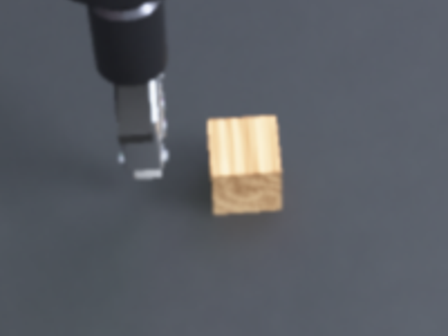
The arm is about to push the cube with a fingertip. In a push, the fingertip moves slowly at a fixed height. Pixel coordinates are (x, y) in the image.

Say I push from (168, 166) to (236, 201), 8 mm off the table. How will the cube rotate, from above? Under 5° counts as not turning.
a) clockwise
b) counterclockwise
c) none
b

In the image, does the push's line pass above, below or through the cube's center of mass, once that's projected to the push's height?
Below it

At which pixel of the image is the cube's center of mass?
(244, 165)
